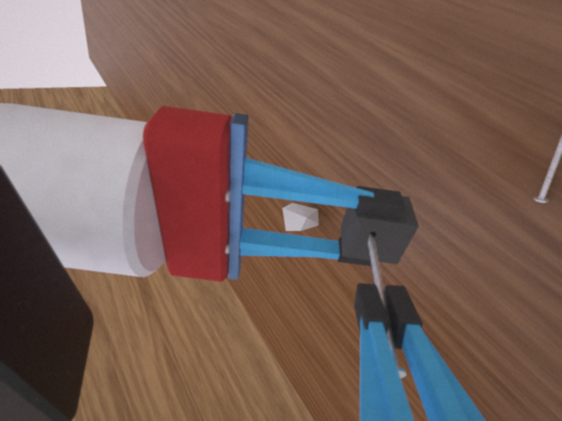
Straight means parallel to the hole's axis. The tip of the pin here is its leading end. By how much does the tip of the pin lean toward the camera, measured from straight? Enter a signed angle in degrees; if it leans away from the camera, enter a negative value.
2°

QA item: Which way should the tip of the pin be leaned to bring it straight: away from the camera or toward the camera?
The tip should be leaned 2° away from the camera.

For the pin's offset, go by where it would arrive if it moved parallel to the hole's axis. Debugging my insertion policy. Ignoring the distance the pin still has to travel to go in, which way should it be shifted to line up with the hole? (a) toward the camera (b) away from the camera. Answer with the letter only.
b

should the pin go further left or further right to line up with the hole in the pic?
further right

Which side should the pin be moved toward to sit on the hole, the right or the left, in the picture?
right
